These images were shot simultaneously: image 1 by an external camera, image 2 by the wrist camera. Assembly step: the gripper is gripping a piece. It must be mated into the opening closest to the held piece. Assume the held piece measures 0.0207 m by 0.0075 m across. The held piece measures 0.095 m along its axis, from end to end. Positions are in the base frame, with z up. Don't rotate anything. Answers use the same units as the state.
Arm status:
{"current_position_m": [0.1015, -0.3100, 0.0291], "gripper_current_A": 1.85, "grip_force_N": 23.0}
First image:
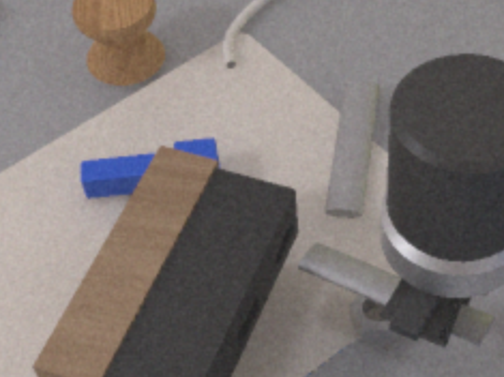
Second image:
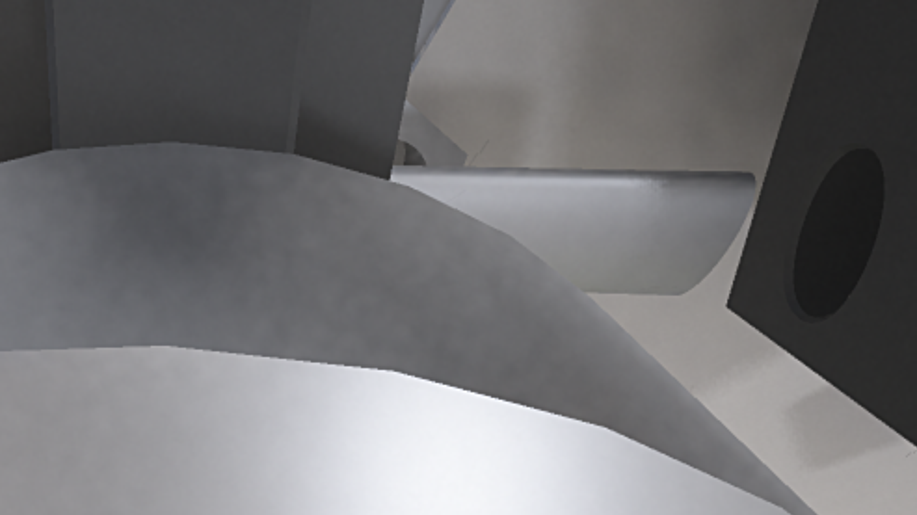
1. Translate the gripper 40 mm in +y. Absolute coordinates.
[0.1015, -0.2700, 0.0291]
